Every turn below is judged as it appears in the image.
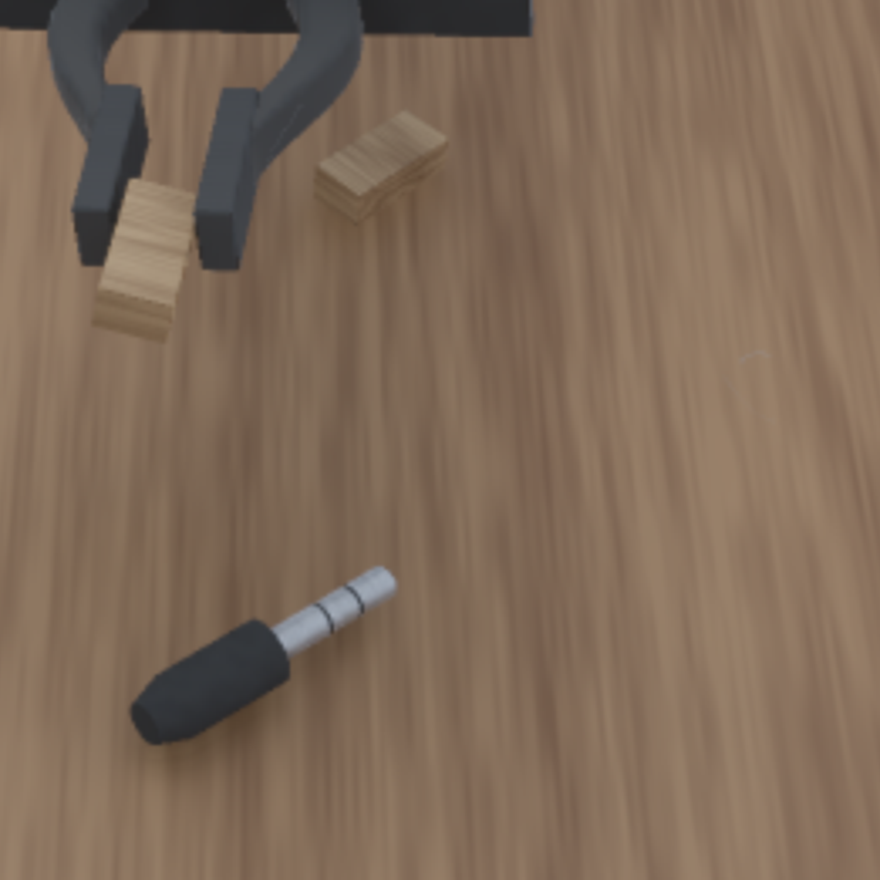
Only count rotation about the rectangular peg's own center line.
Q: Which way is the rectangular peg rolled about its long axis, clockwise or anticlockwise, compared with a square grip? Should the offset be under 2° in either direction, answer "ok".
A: clockwise
